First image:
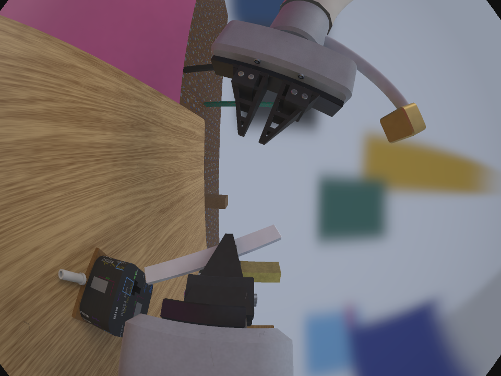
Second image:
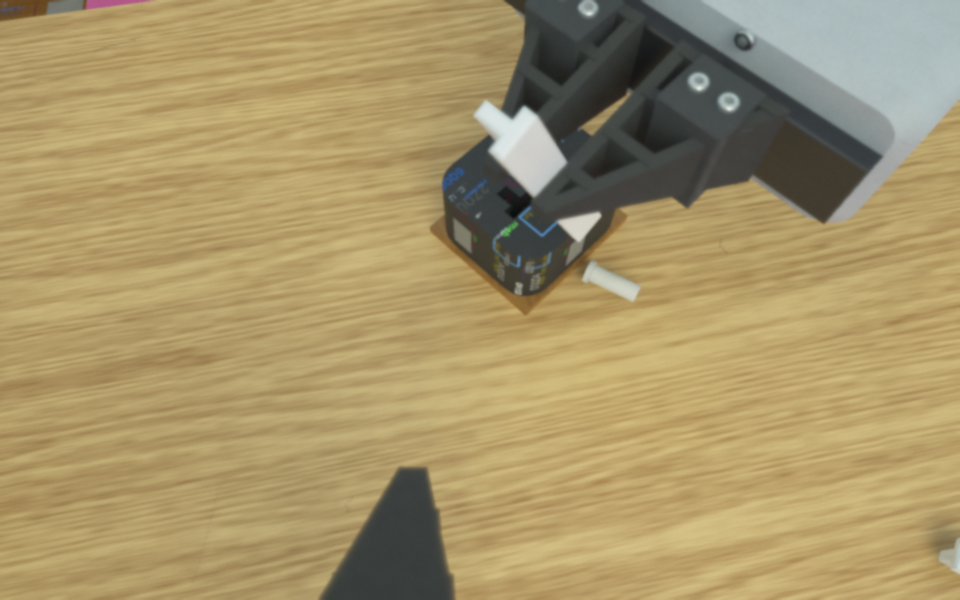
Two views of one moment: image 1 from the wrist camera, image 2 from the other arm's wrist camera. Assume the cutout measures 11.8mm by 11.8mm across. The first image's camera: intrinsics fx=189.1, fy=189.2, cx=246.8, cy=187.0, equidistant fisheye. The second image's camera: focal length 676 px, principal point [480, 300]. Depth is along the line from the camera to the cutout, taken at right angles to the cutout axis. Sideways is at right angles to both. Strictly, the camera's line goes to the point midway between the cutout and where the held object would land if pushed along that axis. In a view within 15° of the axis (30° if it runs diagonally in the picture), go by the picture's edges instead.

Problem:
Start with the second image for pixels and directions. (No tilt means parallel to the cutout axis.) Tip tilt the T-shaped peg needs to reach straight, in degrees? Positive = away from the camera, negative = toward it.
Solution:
-22°
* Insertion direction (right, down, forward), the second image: [0.00, 0.43, 0.90]
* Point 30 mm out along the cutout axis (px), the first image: [170, 297]
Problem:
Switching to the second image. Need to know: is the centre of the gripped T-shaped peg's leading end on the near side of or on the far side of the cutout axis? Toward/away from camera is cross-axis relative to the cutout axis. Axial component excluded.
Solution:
Near side
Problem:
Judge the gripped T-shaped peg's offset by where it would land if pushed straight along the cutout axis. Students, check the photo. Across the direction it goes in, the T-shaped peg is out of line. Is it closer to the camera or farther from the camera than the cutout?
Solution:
Closer
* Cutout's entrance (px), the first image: [136, 289]
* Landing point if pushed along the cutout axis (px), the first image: [117, 270]
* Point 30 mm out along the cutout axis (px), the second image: [517, 146]
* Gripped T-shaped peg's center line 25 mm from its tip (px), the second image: [562, 200]
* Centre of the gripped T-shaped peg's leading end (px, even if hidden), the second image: [577, 219]
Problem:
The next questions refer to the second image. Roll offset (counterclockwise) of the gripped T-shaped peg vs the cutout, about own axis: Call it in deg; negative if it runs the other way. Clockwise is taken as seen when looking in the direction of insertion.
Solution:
0
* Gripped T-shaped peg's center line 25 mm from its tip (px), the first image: [184, 268]
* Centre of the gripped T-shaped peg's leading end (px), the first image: [148, 278]
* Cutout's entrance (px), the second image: [513, 199]
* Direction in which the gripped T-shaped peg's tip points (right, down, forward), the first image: [-0.92, 0.28, -0.28]
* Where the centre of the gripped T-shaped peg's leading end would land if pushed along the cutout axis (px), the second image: [568, 258]
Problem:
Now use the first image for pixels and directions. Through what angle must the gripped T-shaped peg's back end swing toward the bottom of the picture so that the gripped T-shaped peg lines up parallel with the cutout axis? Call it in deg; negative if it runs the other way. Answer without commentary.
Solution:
26
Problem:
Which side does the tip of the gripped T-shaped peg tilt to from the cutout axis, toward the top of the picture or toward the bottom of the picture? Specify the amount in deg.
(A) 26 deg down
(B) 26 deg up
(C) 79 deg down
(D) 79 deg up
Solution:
A
